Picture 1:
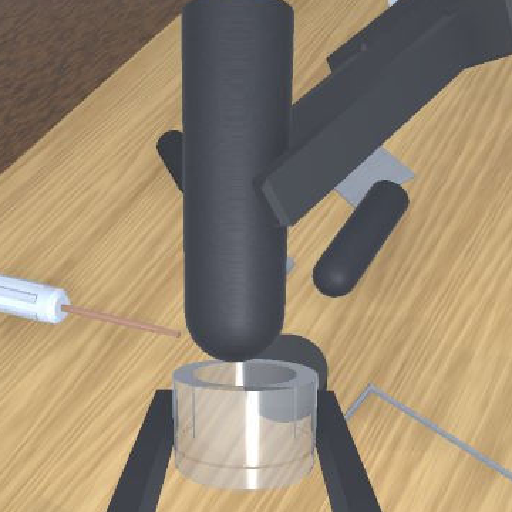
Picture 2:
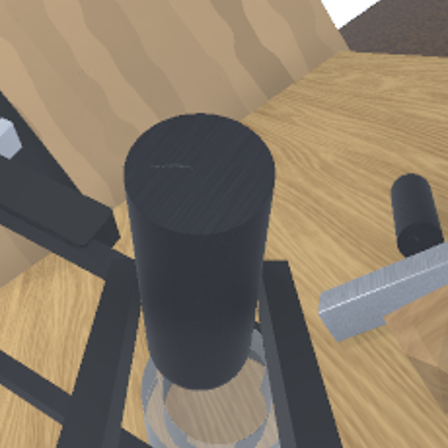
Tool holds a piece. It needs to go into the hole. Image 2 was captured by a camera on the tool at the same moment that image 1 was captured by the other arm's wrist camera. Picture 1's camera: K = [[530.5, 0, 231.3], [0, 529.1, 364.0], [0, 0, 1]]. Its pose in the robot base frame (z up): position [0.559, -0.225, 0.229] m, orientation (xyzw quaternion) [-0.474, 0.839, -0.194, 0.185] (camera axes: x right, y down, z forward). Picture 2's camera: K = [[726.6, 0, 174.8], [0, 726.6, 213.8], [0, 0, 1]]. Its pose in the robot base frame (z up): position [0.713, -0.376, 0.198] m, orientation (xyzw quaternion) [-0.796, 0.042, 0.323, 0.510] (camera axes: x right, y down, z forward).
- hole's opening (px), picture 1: (244,372)
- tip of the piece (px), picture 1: (234,360)
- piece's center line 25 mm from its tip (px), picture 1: (235,253)
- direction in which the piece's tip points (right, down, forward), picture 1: [-0.01, 0.97, 0.22]
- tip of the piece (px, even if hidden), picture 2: (199,357)
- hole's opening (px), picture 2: (217,388)
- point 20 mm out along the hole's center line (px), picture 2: (221,355)
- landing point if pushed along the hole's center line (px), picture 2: (198,364)
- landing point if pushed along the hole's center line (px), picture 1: (234,379)
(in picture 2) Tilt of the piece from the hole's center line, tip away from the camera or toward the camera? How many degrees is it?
0 degrees
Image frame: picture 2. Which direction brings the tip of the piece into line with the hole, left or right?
right
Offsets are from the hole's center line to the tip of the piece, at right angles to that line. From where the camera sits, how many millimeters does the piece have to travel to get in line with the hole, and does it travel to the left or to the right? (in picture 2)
5 mm, to the right
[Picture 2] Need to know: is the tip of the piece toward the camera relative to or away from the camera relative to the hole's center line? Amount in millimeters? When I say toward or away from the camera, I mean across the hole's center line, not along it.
6 mm away
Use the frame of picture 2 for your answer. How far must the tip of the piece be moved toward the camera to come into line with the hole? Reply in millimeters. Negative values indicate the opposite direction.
6
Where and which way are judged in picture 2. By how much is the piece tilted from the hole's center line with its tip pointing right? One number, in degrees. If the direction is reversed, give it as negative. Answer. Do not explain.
1
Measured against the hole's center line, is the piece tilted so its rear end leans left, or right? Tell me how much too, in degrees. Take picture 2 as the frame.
1 degree left
